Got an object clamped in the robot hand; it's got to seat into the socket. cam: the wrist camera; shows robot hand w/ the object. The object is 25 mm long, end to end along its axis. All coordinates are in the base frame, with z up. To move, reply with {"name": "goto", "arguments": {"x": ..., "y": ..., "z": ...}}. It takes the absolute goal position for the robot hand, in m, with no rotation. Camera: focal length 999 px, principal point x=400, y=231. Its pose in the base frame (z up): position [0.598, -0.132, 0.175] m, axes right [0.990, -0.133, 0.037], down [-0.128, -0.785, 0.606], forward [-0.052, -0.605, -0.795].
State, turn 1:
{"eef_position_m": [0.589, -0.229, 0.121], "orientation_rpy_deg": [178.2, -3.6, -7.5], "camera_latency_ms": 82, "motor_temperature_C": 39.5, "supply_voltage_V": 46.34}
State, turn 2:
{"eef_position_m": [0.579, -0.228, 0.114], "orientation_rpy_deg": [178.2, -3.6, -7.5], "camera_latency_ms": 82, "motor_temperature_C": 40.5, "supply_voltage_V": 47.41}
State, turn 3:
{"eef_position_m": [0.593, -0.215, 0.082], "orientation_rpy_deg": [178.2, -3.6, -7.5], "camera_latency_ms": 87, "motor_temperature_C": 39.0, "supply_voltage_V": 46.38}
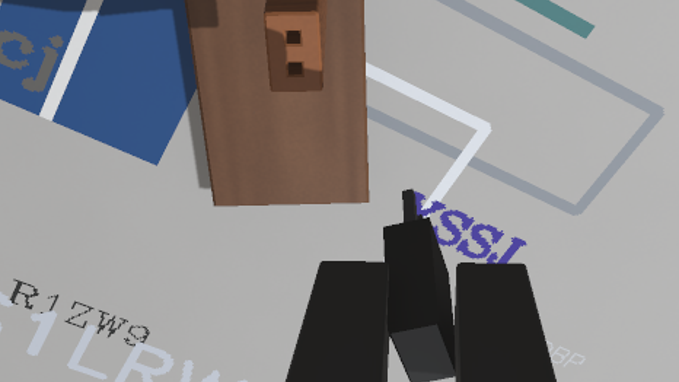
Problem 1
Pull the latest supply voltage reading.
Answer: 46.38 V
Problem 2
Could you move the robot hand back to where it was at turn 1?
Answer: {"name": "goto", "arguments": {"x": 0.589, "y": -0.229, "z": 0.121}}
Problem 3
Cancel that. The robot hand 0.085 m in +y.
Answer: {"name": "goto", "arguments": {"x": 0.593, "y": -0.130, "z": 0.082}}
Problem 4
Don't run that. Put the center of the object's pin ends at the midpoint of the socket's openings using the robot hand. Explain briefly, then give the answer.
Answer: Now at [0.593, -0.215, 0.082]
Move by [-0.015, 0.013, -0.024]
x: 0.593 - 0.015 = 0.578
y: -0.215 + 0.013 = -0.202
z: 0.082 - 0.024 = 0.058
Answer: {"name": "goto", "arguments": {"x": 0.578, "y": -0.202, "z": 0.058}}
